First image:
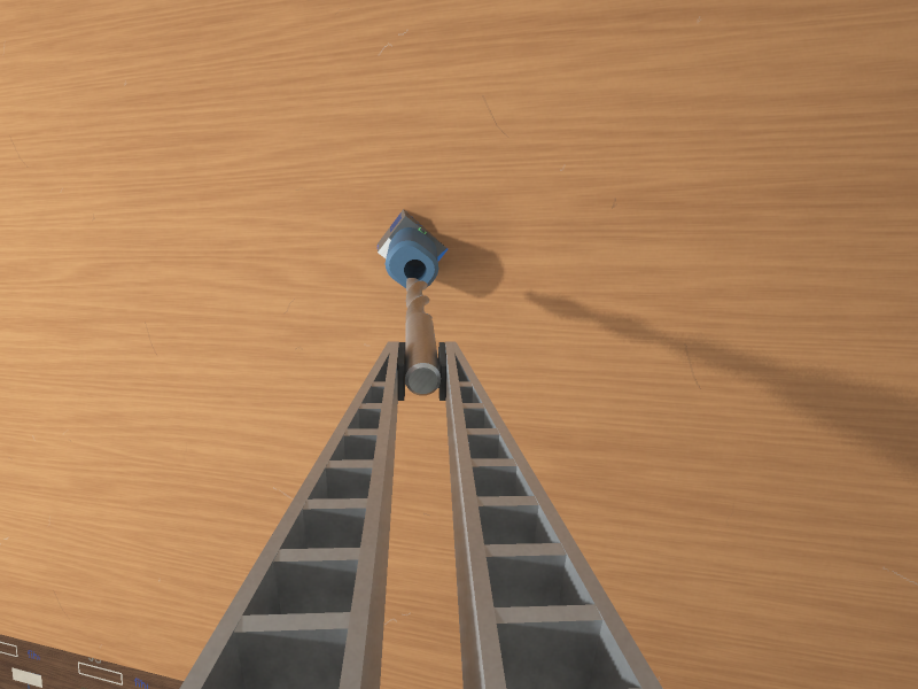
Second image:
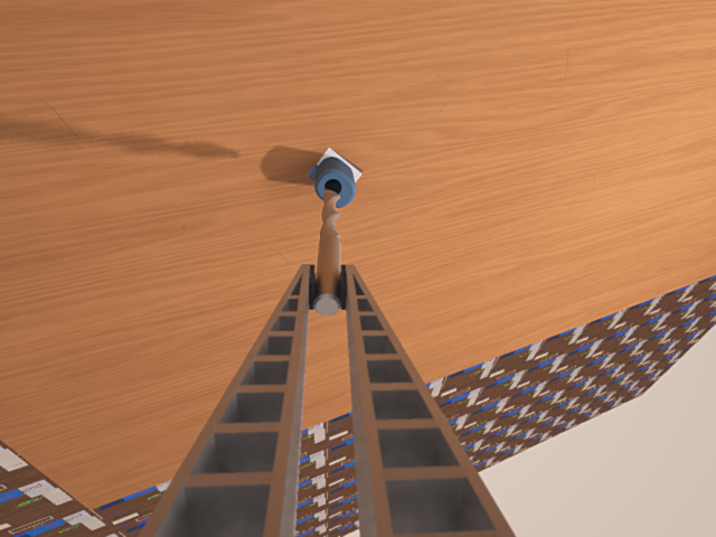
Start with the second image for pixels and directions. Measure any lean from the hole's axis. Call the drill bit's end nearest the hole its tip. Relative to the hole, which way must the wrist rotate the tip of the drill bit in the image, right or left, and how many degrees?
Left, 2 degrees
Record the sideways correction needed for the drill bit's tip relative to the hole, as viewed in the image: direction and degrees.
Left, 2°
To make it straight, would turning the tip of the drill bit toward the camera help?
No
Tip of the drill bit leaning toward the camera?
Yes
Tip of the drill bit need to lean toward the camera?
No
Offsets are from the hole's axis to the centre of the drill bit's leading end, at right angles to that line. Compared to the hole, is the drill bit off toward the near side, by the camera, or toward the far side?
Toward the near side, 1.3 mm.
